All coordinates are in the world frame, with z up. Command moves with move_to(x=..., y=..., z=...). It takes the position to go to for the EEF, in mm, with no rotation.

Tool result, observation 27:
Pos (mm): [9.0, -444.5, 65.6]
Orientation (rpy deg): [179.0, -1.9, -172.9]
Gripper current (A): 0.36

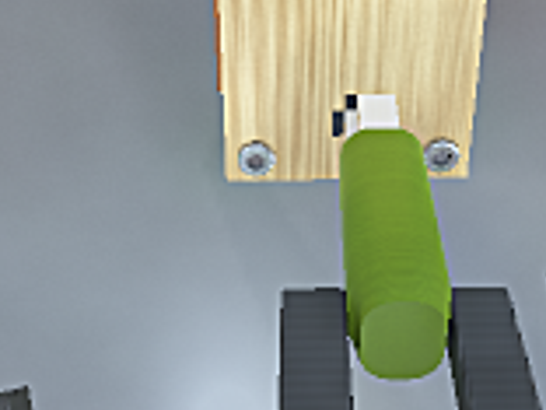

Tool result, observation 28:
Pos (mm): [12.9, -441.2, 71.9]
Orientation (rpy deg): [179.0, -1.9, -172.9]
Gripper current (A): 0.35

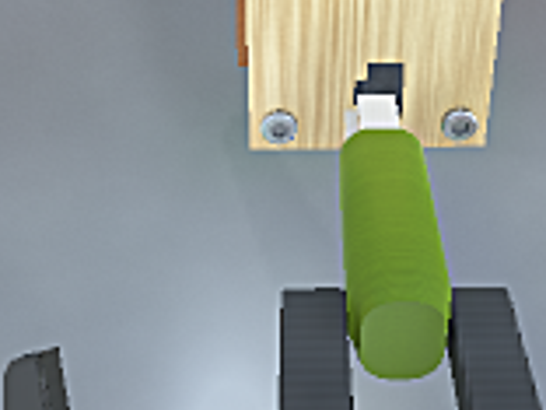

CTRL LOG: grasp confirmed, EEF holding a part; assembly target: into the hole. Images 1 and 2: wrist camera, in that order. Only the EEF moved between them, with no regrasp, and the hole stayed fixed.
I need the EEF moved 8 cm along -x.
move_to(x=-67.1, y=-441.2, z=71.9)
